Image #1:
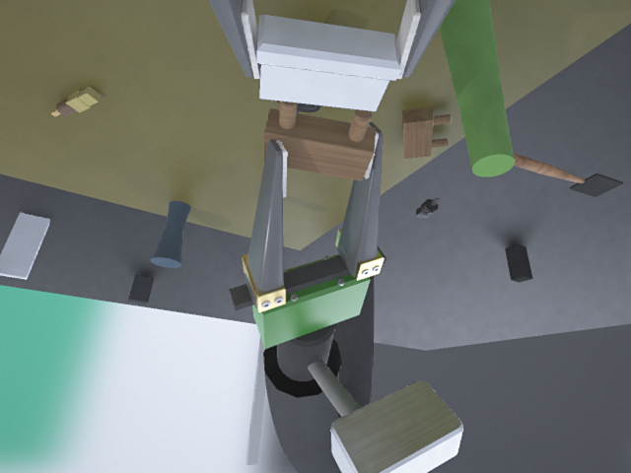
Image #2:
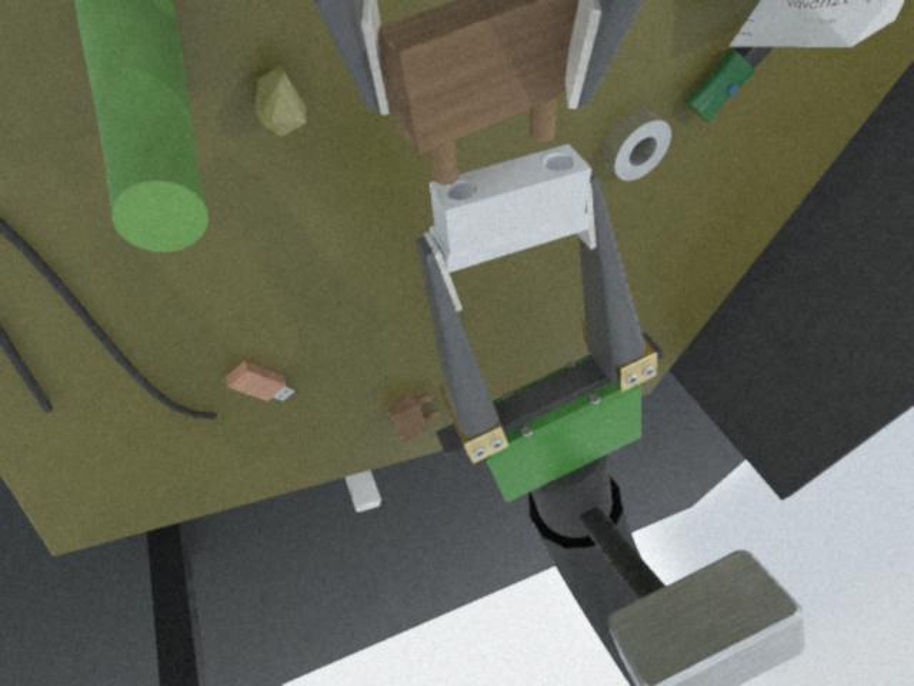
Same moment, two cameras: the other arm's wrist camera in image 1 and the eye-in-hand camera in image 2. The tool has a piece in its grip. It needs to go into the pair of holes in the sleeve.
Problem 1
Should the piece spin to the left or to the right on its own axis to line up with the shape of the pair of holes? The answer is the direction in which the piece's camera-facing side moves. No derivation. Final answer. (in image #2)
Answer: Left
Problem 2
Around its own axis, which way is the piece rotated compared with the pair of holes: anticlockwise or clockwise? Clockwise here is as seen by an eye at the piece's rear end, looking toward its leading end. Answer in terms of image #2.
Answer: Anticlockwise
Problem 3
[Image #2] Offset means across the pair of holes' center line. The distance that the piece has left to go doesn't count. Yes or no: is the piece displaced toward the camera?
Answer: Yes
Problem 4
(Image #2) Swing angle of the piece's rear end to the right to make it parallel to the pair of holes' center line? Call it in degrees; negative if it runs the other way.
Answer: 3
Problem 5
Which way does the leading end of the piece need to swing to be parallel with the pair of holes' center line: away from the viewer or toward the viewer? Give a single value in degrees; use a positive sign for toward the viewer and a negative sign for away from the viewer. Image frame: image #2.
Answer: 1
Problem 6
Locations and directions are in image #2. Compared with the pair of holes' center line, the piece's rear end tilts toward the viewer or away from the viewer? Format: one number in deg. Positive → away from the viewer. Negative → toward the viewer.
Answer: -1
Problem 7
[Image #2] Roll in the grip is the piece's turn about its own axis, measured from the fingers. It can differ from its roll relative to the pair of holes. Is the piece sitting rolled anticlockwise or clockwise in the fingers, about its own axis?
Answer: Anticlockwise
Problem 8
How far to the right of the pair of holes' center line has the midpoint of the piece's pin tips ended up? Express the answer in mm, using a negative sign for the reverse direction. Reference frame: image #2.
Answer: -4
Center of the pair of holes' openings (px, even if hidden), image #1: [318, 91]
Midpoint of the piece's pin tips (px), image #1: [326, 106]
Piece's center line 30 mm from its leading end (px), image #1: [317, 149]
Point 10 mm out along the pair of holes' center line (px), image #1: [314, 109]
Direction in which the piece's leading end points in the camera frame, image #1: [0.12, -0.41, -0.90]
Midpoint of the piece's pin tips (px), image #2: [495, 156]
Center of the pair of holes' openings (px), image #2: [510, 175]
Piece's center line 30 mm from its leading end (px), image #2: [488, 47]
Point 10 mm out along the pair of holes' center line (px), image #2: [510, 145]
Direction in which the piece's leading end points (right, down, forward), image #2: [0.11, 0.61, 0.78]
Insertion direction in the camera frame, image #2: [0.06, 0.62, 0.78]
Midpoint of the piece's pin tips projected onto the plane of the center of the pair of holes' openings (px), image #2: [495, 179]
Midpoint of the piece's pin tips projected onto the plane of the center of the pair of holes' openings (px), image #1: [330, 92]
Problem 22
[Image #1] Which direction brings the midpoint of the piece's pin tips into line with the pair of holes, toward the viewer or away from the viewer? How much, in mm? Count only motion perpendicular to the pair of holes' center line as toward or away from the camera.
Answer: Toward, 1 mm
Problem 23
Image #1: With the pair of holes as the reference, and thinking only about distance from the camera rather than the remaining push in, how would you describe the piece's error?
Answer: Further from the camera than the target
